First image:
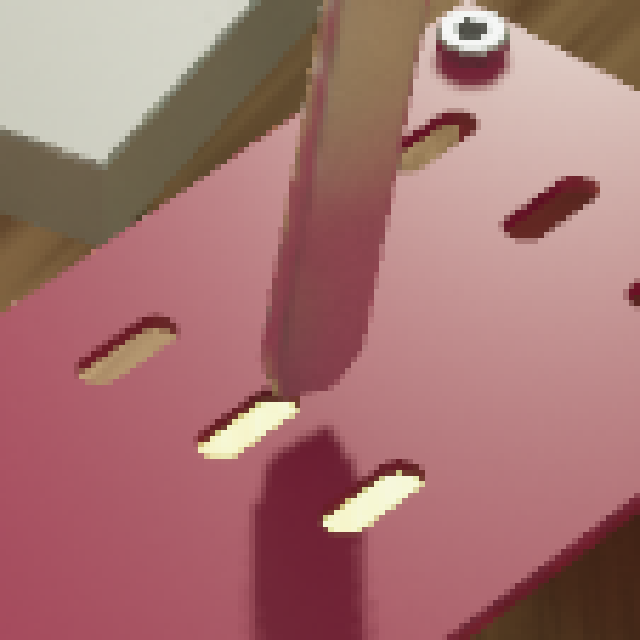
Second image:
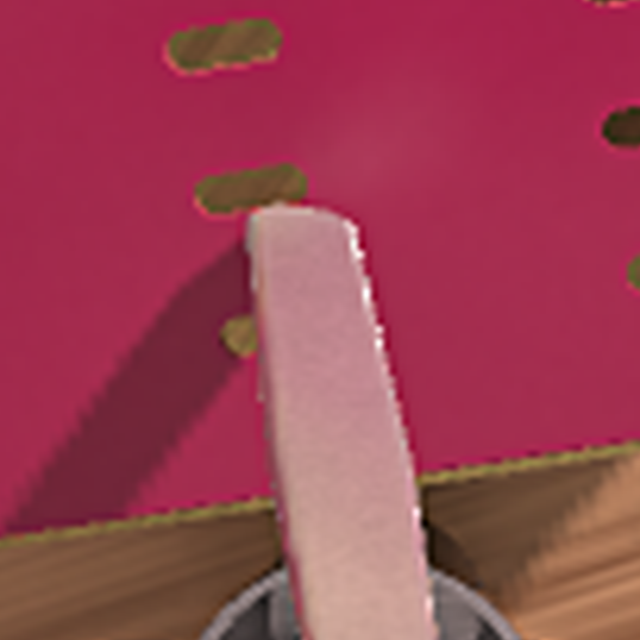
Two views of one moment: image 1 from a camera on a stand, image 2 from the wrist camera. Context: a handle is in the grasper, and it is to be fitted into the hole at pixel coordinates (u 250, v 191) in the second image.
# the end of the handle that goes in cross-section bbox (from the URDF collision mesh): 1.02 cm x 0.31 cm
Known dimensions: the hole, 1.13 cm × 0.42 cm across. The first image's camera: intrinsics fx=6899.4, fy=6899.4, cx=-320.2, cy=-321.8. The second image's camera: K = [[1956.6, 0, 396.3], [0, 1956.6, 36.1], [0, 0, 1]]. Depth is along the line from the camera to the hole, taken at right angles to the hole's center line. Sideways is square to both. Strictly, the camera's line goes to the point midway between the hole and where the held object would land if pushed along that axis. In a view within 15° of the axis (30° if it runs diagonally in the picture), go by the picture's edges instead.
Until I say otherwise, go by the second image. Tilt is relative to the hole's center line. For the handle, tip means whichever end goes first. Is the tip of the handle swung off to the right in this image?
No.
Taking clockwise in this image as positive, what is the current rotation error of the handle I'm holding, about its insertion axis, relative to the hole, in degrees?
+18.3°
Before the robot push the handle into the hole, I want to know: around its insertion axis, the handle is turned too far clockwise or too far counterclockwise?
Too far clockwise
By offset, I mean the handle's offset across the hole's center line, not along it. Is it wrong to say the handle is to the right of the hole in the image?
No
